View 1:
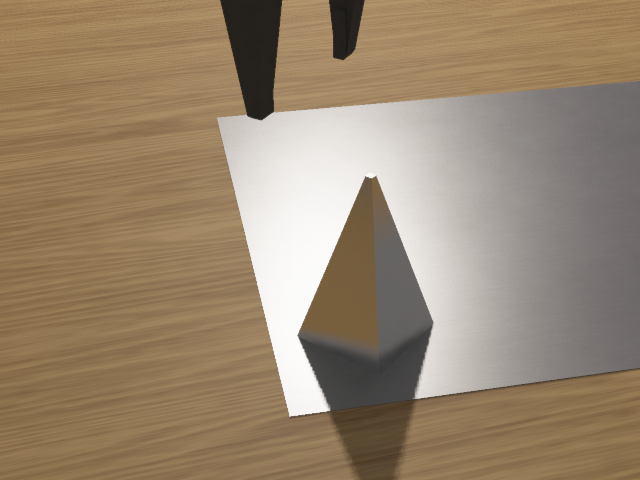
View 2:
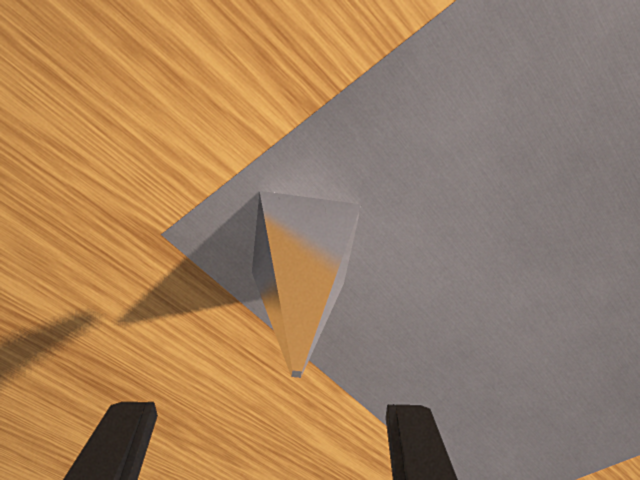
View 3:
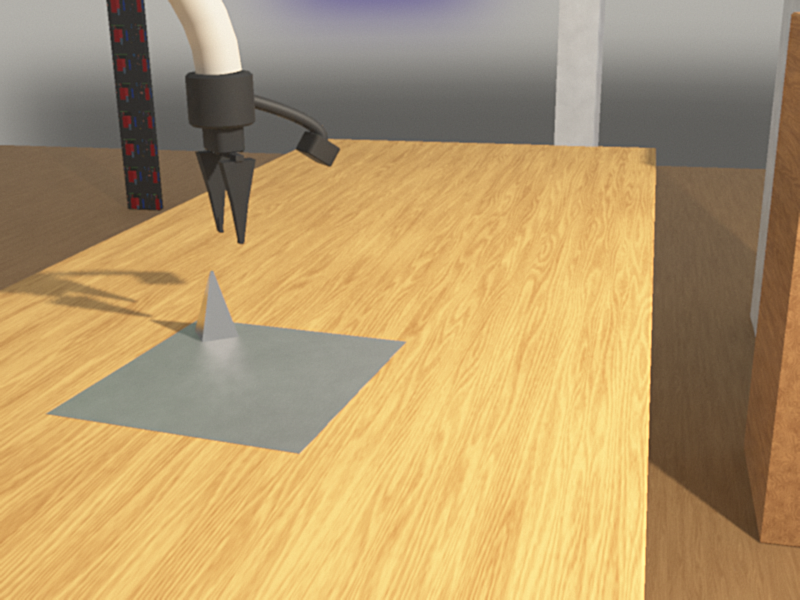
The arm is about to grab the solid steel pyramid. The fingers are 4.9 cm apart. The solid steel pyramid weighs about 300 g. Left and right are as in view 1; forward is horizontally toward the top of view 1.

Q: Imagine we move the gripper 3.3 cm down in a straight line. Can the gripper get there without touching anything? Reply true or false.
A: true
